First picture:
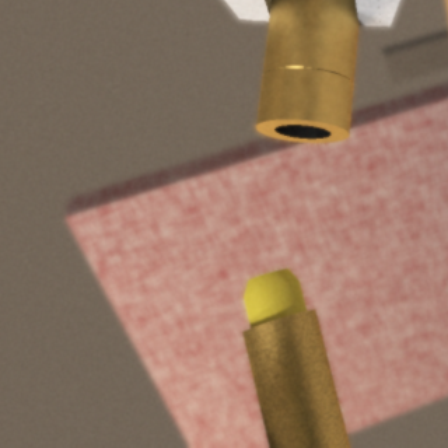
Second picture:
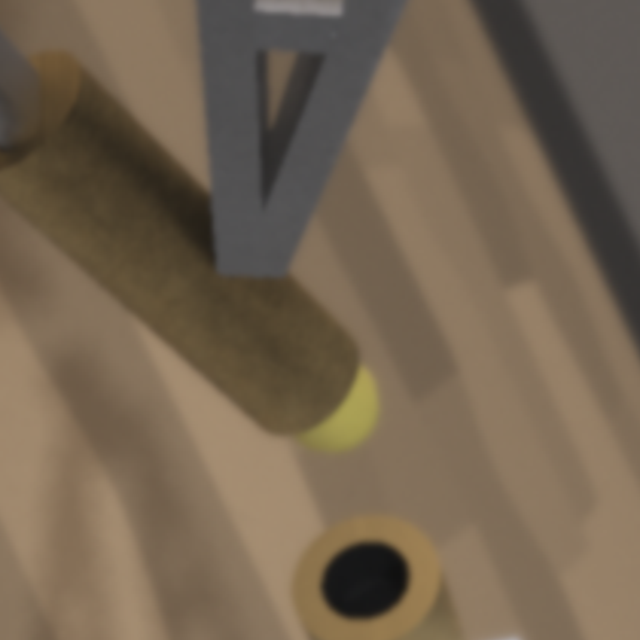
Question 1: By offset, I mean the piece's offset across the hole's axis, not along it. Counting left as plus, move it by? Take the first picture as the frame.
-2.5 mm

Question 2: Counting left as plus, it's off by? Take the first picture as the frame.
2.5 mm

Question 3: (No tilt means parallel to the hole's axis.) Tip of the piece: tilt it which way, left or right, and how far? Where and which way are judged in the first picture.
19.8° to the right

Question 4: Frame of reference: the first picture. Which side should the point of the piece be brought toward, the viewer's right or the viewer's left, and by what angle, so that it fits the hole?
The viewer's right, 19.8°

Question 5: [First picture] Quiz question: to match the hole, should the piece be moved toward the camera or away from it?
Toward it

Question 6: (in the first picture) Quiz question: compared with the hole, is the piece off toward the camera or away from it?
Away from it
